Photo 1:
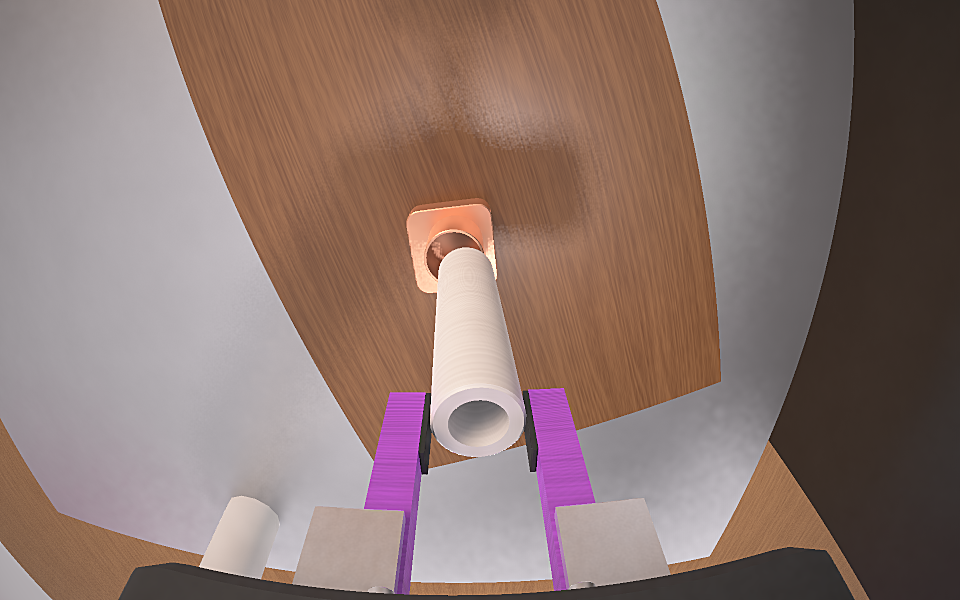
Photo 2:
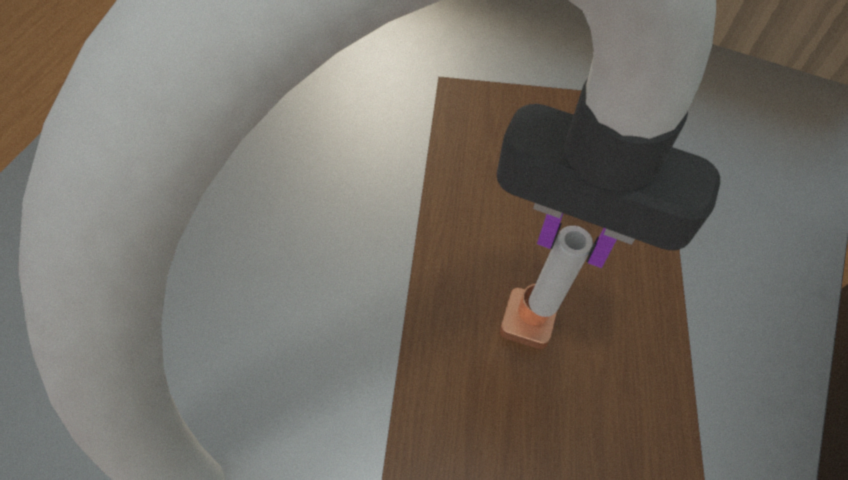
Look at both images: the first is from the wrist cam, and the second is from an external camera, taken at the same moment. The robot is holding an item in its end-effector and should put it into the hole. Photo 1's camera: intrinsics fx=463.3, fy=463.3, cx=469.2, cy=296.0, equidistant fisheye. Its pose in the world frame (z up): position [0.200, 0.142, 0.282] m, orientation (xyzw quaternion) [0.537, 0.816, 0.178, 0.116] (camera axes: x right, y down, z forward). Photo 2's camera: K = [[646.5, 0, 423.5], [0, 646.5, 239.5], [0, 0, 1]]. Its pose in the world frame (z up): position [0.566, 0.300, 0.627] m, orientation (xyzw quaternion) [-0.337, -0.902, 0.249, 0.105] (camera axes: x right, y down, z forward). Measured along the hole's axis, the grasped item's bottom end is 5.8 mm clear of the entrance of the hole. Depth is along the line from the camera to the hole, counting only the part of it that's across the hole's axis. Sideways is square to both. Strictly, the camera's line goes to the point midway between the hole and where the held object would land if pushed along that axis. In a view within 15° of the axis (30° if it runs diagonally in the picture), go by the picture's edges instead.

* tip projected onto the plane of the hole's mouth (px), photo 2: (542, 305)
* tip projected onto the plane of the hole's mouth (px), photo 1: (465, 269)
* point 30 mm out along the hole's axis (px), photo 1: (452, 280)
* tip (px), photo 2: (543, 303)
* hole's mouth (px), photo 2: (538, 298)
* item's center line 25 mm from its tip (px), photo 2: (549, 292)

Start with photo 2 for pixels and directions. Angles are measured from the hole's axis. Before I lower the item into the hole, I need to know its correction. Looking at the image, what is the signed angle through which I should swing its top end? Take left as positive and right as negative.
2°

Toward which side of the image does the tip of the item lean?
Left

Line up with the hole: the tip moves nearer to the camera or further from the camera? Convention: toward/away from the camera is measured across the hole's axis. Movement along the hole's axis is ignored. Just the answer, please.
further
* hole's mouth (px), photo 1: (454, 258)
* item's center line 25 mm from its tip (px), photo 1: (467, 292)
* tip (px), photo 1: (465, 273)
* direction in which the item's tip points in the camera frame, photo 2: [-0.06, 0.51, 0.86]
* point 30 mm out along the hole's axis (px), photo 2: (544, 284)

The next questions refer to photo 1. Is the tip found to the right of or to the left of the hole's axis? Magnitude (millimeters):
6.7 mm right

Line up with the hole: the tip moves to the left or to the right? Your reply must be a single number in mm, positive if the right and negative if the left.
-6.7
